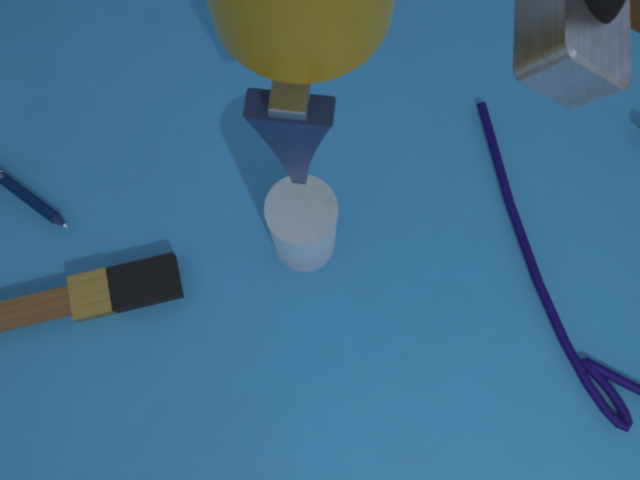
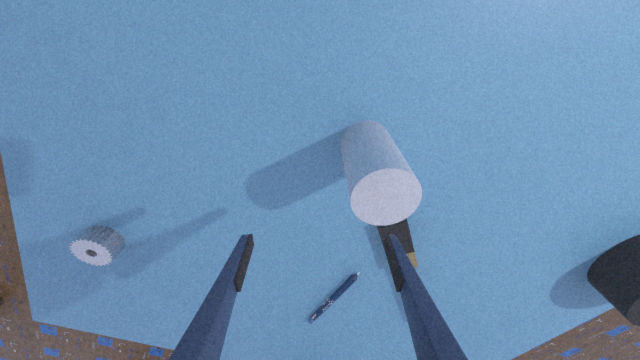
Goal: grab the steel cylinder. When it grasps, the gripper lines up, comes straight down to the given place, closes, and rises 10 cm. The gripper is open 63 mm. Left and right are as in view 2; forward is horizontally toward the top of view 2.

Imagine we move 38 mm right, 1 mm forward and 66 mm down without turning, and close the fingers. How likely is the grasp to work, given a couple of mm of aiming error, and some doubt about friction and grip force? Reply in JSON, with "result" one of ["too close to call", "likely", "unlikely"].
{"result": "likely"}

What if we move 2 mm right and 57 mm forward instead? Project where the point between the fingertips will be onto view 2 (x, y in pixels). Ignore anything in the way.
(324, 125)

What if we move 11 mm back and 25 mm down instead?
(318, 221)
